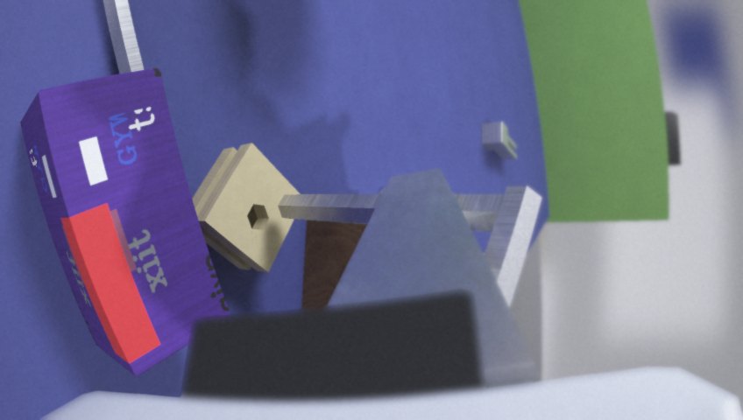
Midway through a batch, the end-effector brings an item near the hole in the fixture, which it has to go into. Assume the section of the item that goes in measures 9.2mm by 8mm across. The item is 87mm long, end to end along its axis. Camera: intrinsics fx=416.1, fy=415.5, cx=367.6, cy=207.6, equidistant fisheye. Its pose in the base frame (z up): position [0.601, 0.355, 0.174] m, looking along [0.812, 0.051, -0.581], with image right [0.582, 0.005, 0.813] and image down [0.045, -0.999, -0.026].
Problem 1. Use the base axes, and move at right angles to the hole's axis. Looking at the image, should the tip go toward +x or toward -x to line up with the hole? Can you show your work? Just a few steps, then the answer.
Move toward the bottom of the picture ≈ 3.2 mm, along [0.06, -1.00, 0.00]
Move away from the viewer ≈ -6.7 mm, along [1.00, 0.06, 0.00]
x: 3.2 × 0.06 + -6.7 × 1.0 = -6.5 mm
Answer: -x
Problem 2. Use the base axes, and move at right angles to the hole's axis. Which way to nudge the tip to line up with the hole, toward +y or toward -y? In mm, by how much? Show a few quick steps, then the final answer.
Move toward the bottom of the picture ≈ 3.2 mm, along [0.06, -1.00, 0.00]
Move away from the viewer ≈ -6.7 mm, along [1.00, 0.06, 0.00]
y: 3.2 × -1.0 + -6.7 × 0.06 = -3.6 mm
Answer: 3.6 mm -y
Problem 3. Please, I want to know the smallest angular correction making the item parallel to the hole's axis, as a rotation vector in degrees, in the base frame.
[-3, 8, 0]
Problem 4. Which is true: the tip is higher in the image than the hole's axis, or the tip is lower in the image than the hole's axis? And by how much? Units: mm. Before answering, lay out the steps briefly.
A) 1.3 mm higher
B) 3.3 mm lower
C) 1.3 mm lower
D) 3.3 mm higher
Tip at (287, 206), hole at (258, 217)
Gap along the axis ≈ 8.2 mm
Pushed straight in, it lands at (272, 207)
Its miss has a component of 9.2 px toward the top of the picture
Scale that way ≈ 2.82 px/mm
Offset = 9.2 / 2.82 = 3.3 mm
Answer: D
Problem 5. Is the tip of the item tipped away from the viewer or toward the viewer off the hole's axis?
away
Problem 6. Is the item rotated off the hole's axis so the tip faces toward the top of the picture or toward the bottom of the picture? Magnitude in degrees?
3° up
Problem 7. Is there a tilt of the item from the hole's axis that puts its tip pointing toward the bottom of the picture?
no
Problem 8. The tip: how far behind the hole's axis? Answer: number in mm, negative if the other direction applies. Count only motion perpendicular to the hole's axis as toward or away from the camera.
6.7
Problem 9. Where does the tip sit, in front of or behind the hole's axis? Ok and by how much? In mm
6.7 mm behind
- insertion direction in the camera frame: [-0.81, 0.03, 0.58]
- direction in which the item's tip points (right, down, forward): [-0.72, -0.02, 0.69]
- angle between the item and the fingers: 64°
